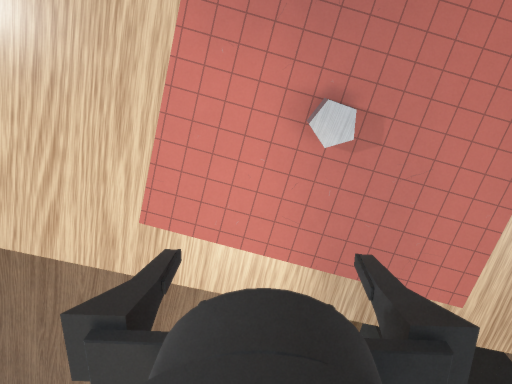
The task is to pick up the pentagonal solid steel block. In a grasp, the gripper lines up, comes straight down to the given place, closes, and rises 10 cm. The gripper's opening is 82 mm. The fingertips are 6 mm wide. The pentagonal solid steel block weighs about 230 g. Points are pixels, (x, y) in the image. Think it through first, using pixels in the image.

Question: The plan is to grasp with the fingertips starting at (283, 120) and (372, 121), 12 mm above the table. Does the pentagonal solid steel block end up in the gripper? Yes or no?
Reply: Way in: clear.
The fingers overlap it by 12 mm from their tips.
Width at the pads: 40 mm
Once gripped, the pads press on it head-on.
Weight: about 230 g
Center of mass: (332, 122), 3 mm horizontally from the middle of where it's gripped
The pads can hold that.
Answer: Yes
